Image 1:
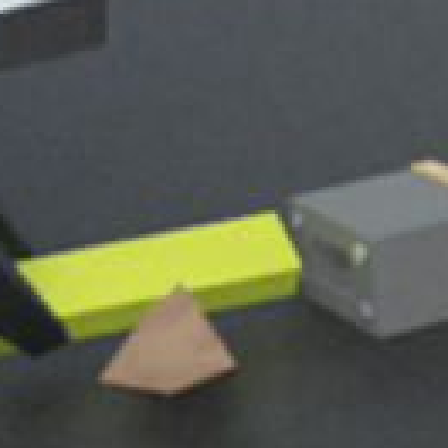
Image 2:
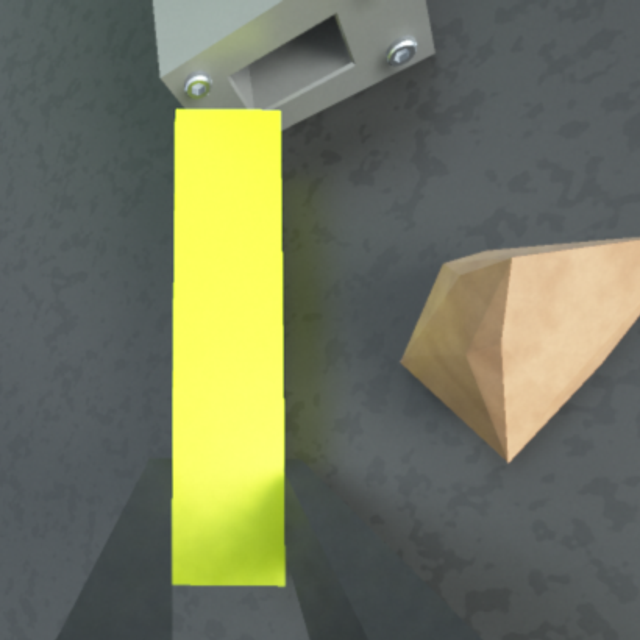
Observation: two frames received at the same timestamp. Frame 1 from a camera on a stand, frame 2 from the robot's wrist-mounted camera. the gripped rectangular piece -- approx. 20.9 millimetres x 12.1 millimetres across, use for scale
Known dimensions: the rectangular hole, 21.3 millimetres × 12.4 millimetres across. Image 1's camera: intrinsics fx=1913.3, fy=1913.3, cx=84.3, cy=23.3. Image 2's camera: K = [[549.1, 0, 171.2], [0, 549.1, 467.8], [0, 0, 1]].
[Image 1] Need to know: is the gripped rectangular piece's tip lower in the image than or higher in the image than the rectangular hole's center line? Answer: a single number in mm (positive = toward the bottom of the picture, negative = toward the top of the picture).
-6.7
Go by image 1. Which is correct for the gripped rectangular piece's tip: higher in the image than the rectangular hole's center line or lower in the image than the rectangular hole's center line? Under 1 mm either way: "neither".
Higher
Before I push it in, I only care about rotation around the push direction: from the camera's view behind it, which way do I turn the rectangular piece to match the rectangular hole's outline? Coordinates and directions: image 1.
Counterclockwise
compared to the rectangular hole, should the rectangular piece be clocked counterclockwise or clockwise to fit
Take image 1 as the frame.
counterclockwise
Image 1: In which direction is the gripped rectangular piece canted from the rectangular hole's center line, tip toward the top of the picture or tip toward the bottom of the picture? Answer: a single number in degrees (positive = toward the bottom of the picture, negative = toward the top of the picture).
2
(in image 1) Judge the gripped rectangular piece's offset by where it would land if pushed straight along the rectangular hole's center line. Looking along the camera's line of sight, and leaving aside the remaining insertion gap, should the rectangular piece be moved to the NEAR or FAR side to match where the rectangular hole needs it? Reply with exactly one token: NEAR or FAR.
NEAR
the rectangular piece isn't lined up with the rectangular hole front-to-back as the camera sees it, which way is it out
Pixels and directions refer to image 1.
back, away from the camera
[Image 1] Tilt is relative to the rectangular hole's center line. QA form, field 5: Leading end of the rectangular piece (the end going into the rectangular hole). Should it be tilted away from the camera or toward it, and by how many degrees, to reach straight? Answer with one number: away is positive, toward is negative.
6°
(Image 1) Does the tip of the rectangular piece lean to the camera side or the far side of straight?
It leans to the camera side, by 6°.
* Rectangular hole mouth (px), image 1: (329, 265)
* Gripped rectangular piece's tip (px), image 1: (284, 253)
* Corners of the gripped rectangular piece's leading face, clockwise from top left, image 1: (274, 213), (300, 266), (294, 293), (269, 239)
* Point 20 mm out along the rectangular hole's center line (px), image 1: (268, 281)
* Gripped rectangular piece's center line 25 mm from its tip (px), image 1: (204, 269)
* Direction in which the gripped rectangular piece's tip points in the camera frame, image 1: [0.95, -0.16, 0.26]
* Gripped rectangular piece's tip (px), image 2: (225, 131)
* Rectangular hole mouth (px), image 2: (291, 71)
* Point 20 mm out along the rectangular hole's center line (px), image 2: (303, 160)
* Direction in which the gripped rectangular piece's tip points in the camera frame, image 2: [0.01, -1.00, 0.10]
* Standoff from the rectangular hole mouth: 6.3 mm
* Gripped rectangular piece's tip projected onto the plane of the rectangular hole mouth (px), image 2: (222, 105)
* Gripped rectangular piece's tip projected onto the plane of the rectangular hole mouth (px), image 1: (303, 248)
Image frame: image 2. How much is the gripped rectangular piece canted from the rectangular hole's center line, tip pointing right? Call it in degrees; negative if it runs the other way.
6
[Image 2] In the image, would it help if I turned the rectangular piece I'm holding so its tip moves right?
No
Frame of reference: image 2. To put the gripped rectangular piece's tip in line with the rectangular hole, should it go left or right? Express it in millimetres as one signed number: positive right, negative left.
14.7
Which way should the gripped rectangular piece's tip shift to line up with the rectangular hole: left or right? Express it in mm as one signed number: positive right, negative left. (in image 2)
14.7
